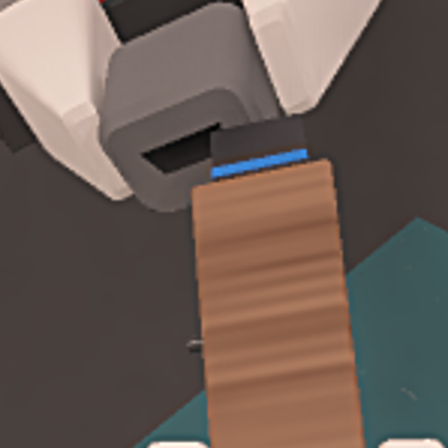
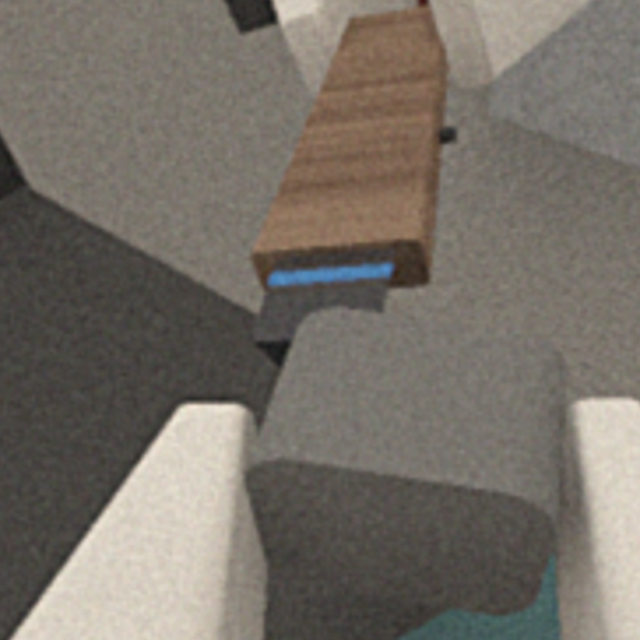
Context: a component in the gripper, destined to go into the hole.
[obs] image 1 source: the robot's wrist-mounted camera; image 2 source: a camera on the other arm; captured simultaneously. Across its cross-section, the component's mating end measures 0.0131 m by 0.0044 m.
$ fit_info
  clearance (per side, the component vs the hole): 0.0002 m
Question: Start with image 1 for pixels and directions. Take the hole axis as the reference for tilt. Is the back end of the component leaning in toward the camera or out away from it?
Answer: toward
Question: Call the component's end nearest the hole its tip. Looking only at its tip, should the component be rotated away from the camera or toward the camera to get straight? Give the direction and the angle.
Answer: Toward the camera, 2°
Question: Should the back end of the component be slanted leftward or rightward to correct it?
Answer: It should be slanted leftward.
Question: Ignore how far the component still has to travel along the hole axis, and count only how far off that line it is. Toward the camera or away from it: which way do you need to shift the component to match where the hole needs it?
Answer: Away
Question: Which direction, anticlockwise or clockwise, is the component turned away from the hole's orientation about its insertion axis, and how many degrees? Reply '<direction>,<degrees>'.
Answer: clockwise,12
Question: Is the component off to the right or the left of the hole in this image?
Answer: The right
